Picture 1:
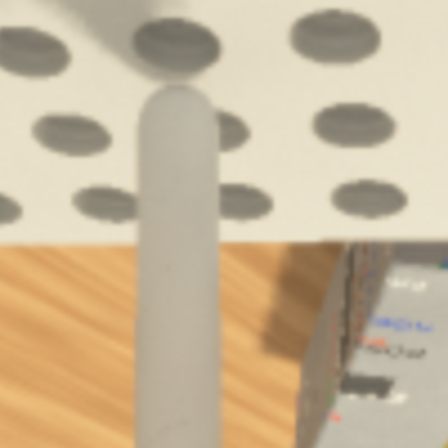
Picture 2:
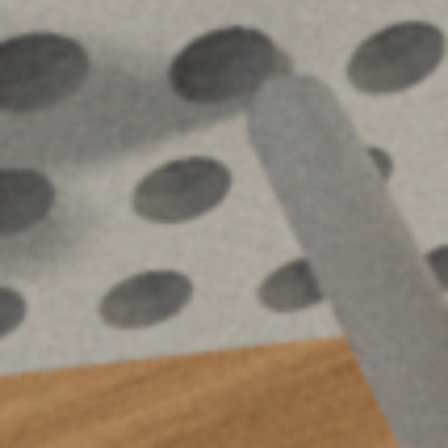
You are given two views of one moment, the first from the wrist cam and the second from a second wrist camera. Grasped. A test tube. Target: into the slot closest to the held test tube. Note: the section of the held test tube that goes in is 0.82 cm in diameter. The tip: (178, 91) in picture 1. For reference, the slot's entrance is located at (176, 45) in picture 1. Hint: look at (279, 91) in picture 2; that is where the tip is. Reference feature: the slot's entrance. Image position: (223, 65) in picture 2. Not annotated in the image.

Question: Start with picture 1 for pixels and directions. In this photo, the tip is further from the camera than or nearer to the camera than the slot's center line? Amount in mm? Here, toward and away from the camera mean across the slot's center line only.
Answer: further, 4.3 mm

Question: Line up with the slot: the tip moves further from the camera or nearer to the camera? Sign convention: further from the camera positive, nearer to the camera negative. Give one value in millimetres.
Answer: -4.3

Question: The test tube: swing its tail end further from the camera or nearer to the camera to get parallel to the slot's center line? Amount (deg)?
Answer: further, 1 degree

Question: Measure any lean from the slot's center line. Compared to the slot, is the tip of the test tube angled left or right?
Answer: Left.

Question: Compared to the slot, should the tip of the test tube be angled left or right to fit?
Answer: Right.
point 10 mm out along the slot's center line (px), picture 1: (166, 133)
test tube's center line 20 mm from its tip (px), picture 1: (178, 268)
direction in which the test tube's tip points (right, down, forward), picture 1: [0.00, -0.94, 0.33]
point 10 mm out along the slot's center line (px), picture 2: (260, 160)
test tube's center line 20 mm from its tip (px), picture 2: (370, 267)
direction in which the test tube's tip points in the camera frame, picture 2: [-0.42, -0.76, 0.49]
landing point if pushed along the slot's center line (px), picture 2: (270, 69)
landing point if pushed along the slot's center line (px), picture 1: (180, 71)
